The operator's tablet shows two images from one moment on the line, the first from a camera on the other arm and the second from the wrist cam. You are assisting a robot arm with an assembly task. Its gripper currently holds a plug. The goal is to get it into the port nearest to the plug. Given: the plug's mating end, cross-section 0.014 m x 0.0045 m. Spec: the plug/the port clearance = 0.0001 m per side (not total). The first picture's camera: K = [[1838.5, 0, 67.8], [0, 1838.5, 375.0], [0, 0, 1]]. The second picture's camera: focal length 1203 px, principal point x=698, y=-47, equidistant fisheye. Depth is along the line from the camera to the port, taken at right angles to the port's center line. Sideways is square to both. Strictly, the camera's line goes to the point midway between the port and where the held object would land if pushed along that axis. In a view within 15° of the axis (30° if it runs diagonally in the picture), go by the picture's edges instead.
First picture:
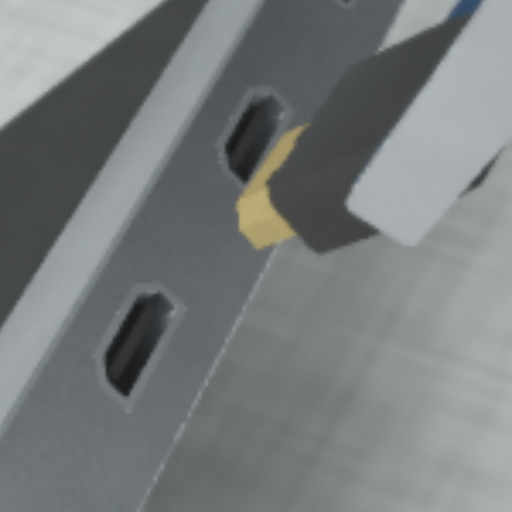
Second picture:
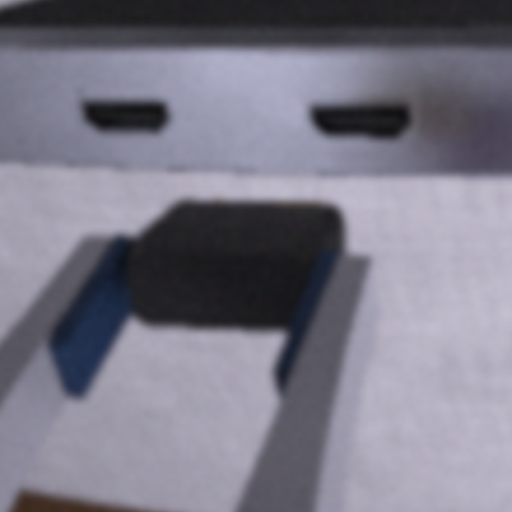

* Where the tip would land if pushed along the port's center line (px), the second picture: x=338, y=161
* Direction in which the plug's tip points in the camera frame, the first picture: [-0.54, 0.18, 0.82]
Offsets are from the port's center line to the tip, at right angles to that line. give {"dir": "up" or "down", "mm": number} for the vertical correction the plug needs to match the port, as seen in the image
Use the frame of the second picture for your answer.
{"dir": "up", "mm": 5.7}
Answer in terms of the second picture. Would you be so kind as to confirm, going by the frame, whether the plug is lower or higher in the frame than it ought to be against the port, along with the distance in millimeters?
Lower, 5.7 mm
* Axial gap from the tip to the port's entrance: 26.8 mm
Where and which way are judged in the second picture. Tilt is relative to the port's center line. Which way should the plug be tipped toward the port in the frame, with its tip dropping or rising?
rising
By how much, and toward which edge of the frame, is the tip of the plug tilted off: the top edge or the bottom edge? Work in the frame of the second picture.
3° toward the bottom edge
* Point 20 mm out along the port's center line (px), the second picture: x=316, y=157
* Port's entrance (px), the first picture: x=136, y=338
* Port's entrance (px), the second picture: x=360, y=121
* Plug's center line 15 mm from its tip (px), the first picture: x=379, y=140
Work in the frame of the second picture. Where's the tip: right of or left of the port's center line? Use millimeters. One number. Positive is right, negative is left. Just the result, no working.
-3.4
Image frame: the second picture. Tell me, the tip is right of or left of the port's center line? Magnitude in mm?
Left, 3.4 mm
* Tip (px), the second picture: x=274, y=218
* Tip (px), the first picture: x=274, y=184
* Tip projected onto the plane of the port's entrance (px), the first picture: x=112, y=282
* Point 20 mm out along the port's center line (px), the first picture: x=256, y=271
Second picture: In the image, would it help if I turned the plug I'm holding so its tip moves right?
Yes
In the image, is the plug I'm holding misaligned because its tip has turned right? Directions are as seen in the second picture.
No
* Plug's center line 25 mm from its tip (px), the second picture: x=224, y=281
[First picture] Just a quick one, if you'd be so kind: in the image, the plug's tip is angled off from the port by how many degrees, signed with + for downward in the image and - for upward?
-6°
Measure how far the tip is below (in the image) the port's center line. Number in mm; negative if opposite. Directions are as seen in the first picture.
-6.5
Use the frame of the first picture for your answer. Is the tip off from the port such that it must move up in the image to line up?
No
